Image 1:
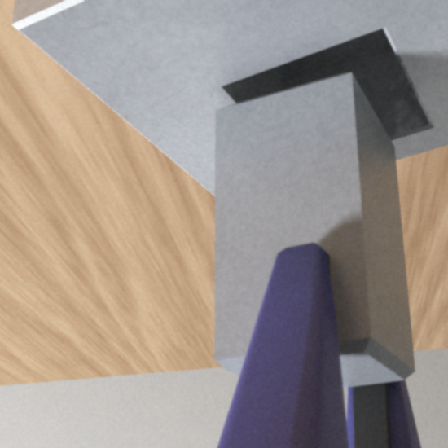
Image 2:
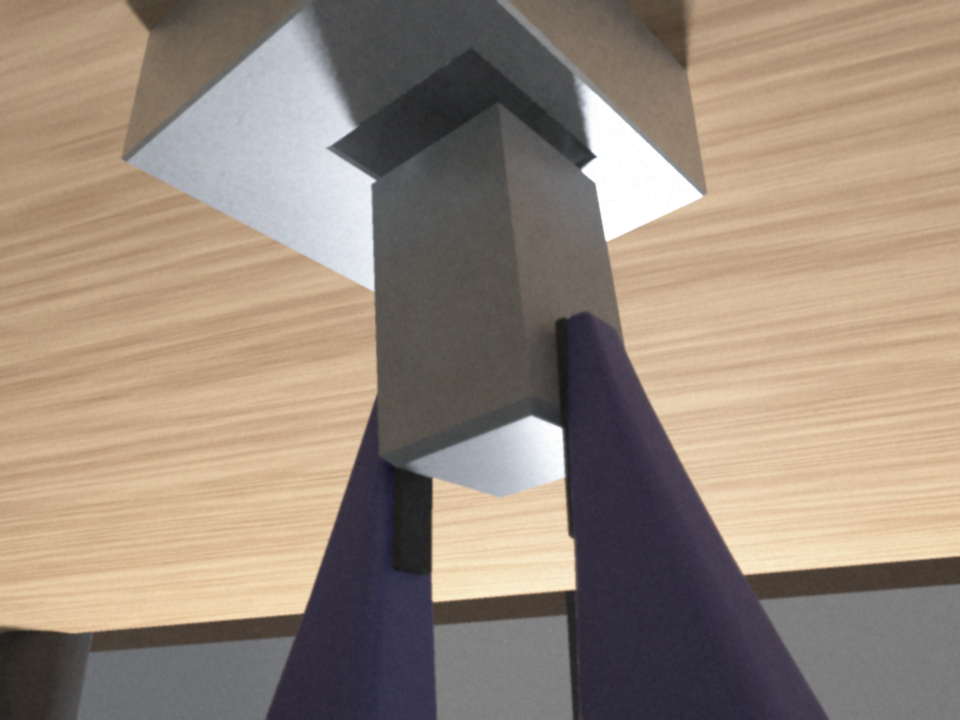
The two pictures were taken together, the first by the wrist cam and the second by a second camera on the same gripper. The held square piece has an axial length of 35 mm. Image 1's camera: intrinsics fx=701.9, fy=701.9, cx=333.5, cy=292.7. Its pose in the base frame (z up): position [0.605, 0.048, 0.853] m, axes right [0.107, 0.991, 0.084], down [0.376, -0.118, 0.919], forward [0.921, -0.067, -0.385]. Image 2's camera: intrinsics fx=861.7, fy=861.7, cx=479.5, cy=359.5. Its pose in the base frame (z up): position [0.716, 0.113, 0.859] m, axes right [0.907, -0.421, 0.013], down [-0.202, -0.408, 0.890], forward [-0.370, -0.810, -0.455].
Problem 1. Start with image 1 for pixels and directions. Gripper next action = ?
Tilt the held square piece's back end 3 degrees to the near side, pivoting on its leading end. Move the held square piece 3.5 mm right and 1.2 mm to the near side. Then push it straight in.
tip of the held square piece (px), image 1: (309, 121)
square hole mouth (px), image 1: (334, 108)
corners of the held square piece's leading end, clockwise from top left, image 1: (228, 105), (345, 72), (383, 137), (280, 162)
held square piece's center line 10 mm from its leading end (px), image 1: (312, 187)
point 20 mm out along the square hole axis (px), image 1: (348, 240)
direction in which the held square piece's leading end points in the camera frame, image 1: [-0.05, -0.94, 0.33]
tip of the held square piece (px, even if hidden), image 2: (484, 175)
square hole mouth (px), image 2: (463, 152)
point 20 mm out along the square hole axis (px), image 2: (464, 303)
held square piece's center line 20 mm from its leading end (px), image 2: (500, 325)
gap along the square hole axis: 0.9 mm
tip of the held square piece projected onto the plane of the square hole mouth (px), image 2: (484, 168)
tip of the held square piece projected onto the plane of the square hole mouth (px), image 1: (309, 116)
